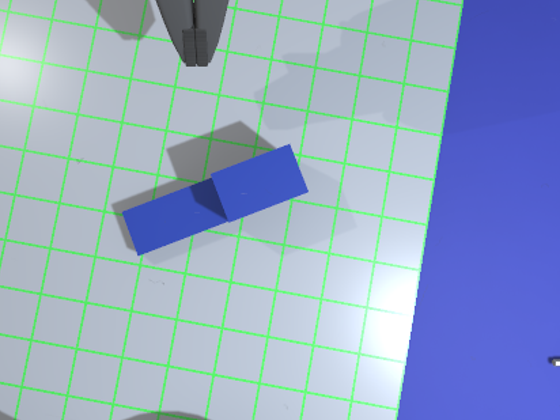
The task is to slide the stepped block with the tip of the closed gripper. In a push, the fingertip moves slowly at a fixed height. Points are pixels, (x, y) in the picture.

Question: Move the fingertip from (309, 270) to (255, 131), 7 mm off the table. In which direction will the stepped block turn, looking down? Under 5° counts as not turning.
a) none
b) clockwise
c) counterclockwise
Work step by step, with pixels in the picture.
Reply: In the picture, it goes mostly up.
The center of mass is at (234, 193).
The push's line passes right of the center of mass.
Pushing up, right of the center of mass, turns it counterclockwise.
Answer: c
